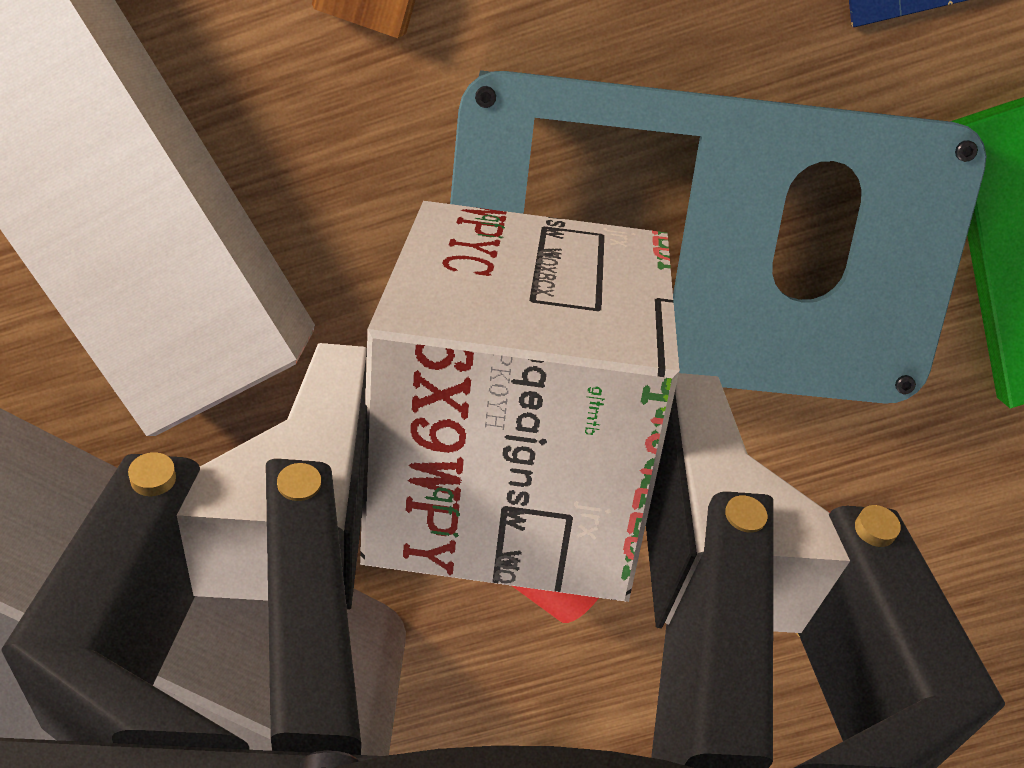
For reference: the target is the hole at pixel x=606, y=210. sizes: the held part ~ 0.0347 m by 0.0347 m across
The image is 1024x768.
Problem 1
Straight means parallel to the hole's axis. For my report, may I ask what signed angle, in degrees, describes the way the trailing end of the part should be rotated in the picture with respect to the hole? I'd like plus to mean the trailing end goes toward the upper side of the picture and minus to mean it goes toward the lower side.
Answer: +10.7°

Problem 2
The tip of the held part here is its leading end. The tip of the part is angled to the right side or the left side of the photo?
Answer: It is angled to the right side.

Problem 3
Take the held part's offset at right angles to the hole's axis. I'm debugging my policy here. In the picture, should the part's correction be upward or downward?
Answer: Upward

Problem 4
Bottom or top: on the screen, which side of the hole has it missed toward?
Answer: bottom

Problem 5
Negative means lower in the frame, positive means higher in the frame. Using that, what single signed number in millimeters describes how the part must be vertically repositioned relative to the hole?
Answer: +1 mm

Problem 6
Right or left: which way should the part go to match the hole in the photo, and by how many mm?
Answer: Right, 19 mm

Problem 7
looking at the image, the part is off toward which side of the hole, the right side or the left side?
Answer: the left side
